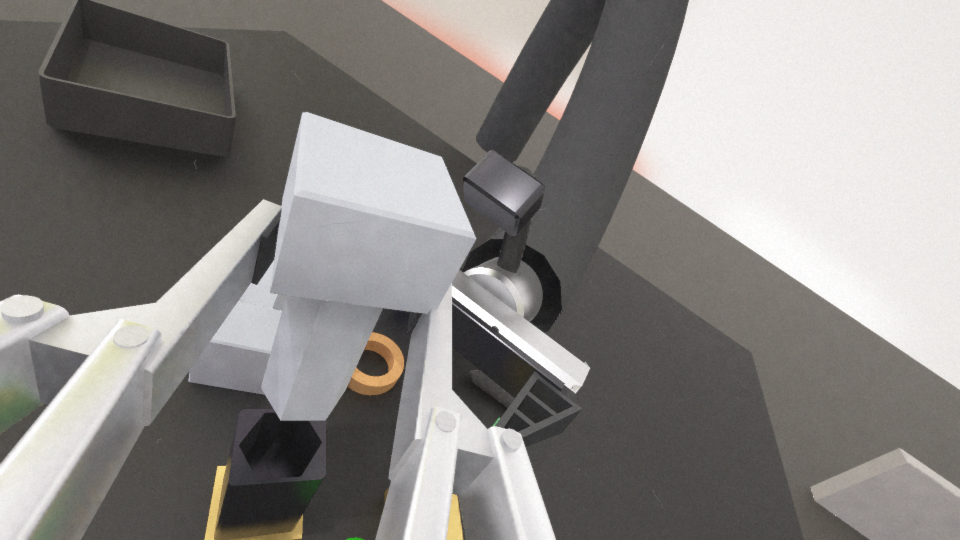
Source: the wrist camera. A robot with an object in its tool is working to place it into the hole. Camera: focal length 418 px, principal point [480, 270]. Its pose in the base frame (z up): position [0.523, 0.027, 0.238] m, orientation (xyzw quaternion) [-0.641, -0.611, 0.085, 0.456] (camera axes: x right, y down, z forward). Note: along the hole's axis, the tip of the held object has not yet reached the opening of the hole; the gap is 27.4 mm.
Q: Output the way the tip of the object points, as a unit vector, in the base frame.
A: [0.07, -0.01, -1.00]
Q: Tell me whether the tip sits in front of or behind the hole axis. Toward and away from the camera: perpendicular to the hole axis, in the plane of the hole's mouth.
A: Behind
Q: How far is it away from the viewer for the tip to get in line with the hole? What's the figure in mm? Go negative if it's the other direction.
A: -8.1
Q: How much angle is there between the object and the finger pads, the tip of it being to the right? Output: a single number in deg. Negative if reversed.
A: 0
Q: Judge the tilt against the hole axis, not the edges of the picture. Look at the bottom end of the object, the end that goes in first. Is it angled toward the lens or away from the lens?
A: toward
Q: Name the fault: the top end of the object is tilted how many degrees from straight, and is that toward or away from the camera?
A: 4 degrees away from the camera
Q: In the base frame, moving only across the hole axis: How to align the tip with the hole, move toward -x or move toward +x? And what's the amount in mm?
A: +x, 7.6 mm
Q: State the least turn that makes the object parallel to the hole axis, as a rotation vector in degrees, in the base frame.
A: [0, 4, 0]
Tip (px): [304, 389]
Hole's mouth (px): [282, 443]
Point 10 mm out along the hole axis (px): [287, 431]
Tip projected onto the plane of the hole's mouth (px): [290, 424]
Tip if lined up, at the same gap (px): [296, 408]
